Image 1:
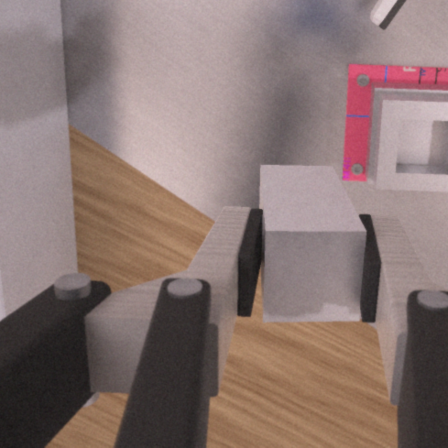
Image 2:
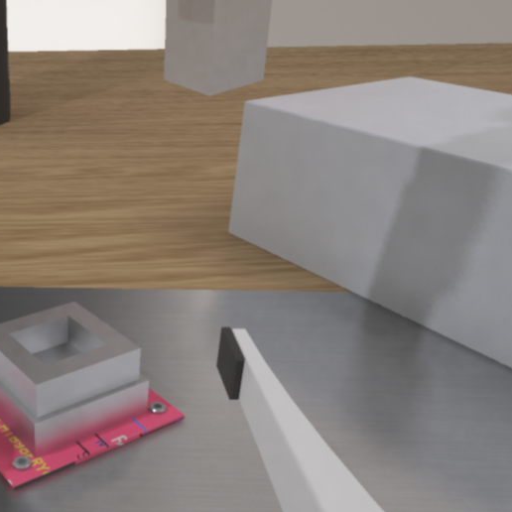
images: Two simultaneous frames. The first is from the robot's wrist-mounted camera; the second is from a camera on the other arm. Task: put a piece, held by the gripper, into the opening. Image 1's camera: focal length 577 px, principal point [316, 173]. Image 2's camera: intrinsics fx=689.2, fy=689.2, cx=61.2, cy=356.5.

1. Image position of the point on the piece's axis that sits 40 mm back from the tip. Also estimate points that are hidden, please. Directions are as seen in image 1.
[313, 273]

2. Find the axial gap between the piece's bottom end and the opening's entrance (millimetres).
63.8 mm

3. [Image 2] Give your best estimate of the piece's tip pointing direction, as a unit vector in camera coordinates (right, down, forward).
[0.07, 0.78, 0.62]

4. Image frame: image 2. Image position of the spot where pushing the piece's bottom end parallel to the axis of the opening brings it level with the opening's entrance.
[189, 305]

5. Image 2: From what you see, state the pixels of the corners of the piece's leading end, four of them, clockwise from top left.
[163, 79], [216, 65], [263, 80], [209, 96]

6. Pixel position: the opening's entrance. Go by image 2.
[57, 338]

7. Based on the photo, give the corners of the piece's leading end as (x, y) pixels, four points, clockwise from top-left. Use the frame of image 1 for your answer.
[260, 164], [332, 166], [328, 233], [258, 232]

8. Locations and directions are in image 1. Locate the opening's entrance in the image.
[425, 147]

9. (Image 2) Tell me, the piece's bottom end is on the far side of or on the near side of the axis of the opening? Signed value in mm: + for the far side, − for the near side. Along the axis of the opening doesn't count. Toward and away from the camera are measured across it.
23.0

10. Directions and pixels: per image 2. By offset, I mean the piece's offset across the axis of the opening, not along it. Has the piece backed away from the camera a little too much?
Yes

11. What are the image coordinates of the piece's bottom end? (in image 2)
[212, 79]

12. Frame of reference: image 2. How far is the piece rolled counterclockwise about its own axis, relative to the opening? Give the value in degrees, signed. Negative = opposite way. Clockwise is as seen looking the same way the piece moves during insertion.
-0.9

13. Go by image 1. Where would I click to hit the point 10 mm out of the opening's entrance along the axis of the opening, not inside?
[431, 156]

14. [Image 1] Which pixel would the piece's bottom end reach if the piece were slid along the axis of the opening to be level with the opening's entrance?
[301, 129]

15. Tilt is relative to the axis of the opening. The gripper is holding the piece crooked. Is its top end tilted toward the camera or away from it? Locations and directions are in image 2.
toward

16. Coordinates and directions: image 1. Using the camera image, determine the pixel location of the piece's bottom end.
[295, 199]

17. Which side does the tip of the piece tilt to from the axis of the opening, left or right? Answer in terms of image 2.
right

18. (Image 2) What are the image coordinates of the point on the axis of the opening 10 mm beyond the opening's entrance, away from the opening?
[56, 306]

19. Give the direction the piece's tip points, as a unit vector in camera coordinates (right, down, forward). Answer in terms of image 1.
[-0.11, -0.28, 0.95]

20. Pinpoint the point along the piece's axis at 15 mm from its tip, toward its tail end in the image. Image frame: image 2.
[217, 14]
